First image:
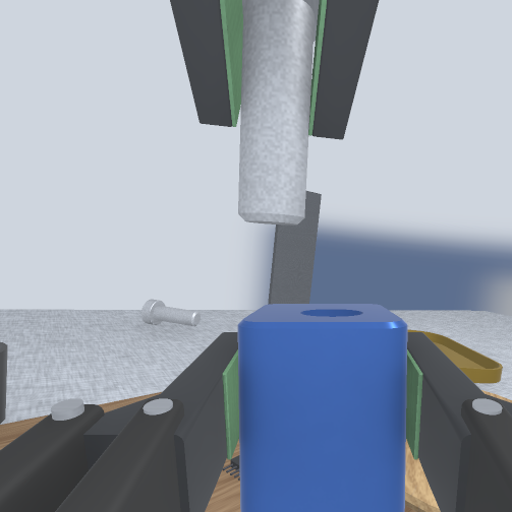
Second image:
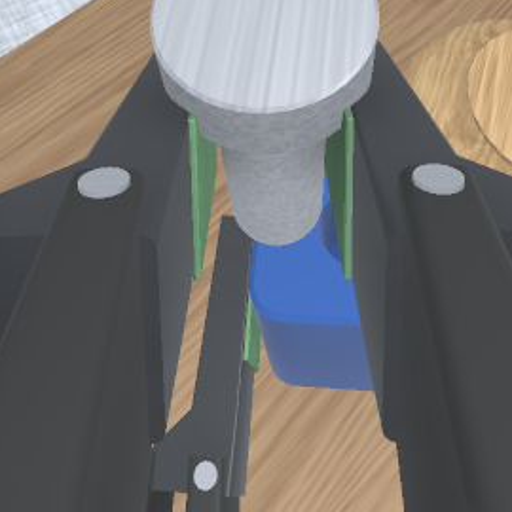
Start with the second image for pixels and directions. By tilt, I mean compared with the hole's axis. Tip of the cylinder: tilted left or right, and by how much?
Left by 3°
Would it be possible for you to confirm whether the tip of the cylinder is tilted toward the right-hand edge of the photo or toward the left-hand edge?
It is tilted toward the left-hand edge.
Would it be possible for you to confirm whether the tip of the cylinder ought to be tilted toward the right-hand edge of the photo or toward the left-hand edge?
It ought to be tilted toward the right-hand edge.
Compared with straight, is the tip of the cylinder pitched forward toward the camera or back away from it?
The tip is pitched back away from the camera.
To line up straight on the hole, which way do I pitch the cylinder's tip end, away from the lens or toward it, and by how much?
Toward the lens, 4°
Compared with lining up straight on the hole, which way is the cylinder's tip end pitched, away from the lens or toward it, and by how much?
Away from the lens, 4°
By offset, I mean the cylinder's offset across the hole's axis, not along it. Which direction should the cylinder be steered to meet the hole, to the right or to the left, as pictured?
It should be steered to the right.
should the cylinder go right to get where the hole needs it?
yes
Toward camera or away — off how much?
5.3 mm toward the camera.
